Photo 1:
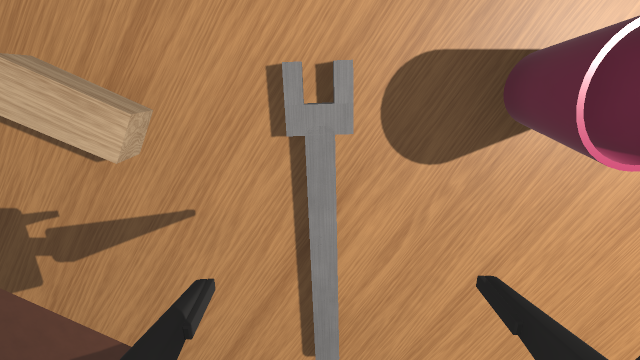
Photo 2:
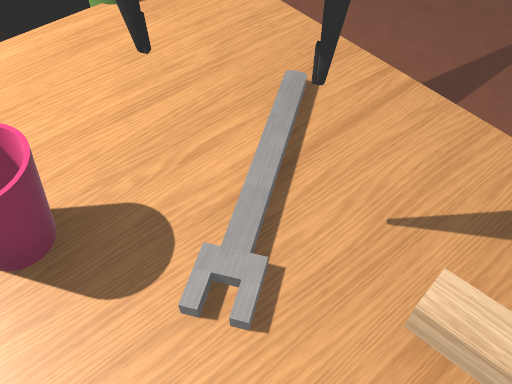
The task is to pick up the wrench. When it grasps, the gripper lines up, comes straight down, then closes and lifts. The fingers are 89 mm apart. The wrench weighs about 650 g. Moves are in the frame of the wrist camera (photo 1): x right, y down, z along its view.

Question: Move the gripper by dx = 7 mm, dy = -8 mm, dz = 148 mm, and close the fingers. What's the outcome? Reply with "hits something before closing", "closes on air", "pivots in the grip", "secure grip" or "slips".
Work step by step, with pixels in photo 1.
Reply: Open fingertips: [284, 214] and [394, 213]
Their height above the table: 5 mm
Way in: clear.
The fingers overlap it by 8 mm from their tips.
Width at the pads: 21 mm
Once gripped, the pads press on it head-on.
Weight: about 650 g
Center of mass: [322, 218], 4 mm horizontally from the middle of where it's gripped
The pads can hold that.
Answer: secure grip

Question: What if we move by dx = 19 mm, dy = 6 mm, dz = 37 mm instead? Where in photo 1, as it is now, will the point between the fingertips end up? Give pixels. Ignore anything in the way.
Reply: [380, 268]

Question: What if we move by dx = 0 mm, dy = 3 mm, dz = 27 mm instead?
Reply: [341, 268]

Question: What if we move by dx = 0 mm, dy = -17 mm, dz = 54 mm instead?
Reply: [337, 215]

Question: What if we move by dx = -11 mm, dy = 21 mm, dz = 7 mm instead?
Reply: [314, 333]

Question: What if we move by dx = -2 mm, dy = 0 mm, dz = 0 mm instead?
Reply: [339, 281]

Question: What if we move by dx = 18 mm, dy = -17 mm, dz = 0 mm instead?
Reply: [400, 232]

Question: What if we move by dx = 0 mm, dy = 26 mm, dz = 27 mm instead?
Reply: [341, 322]
